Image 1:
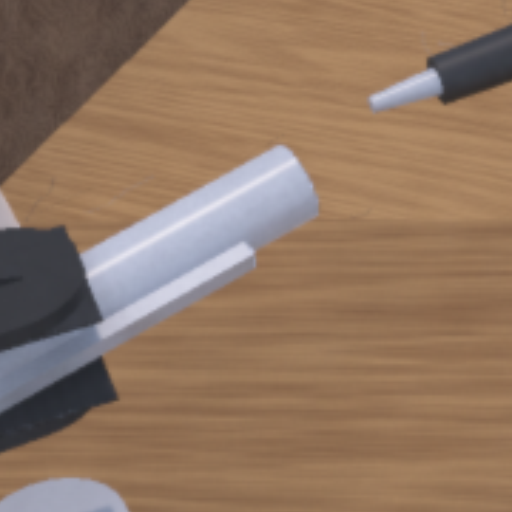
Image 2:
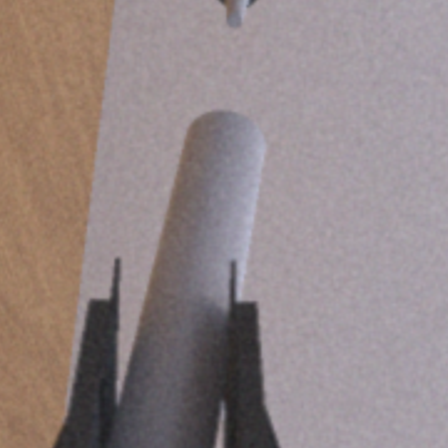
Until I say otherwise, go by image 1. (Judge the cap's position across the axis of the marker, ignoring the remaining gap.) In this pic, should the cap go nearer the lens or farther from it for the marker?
Farther
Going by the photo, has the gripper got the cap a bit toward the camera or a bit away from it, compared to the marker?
A bit toward the camera, 8.3 mm.
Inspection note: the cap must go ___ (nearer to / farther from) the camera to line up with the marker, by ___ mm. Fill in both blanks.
Farther from, 8.3 mm
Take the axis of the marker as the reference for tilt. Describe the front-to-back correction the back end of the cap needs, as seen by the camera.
Leaning away from the camera
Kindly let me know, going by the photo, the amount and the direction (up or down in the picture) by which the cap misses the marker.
Down, 6.3 mm
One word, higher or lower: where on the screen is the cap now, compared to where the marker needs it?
lower
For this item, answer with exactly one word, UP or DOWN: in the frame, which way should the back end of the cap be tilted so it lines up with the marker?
UP
